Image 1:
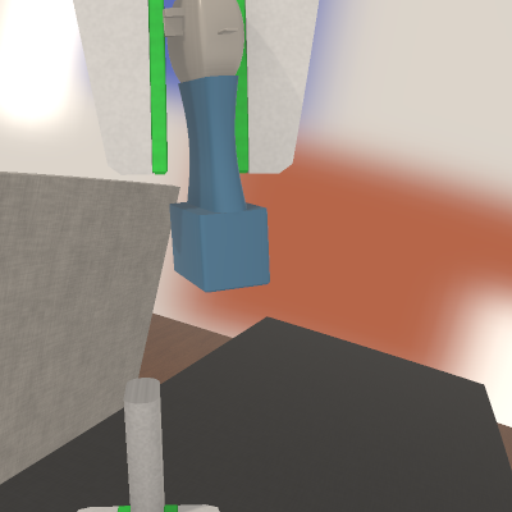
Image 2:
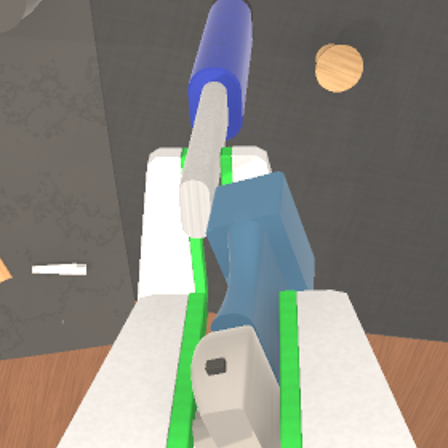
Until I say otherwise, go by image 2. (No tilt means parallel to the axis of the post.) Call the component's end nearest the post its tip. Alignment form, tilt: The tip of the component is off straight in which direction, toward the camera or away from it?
The tip is off straight by 3° toward the camera.
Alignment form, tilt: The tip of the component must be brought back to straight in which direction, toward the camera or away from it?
The tip must be brought back 3° away from the camera.
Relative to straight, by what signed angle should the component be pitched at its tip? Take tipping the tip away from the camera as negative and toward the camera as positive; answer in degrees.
-3°
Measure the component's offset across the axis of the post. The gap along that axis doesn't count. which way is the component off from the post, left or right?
right
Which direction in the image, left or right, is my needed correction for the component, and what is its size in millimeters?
Left, 11.8 mm
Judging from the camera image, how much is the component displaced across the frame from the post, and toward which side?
11.8 mm toward the right
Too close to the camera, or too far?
Too close.
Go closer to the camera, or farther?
Farther.
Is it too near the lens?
Yes
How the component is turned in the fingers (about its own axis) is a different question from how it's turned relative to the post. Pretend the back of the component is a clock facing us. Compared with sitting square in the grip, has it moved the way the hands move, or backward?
It has moved backward, 16°.
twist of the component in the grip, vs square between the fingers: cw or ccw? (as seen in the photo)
ccw
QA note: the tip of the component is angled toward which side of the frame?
Right
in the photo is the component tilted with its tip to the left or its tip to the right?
right
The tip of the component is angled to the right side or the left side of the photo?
It is angled to the right side.
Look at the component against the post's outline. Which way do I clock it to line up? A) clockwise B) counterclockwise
A
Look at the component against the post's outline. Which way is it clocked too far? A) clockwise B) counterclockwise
B
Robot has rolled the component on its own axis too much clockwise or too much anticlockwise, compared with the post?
anticlockwise
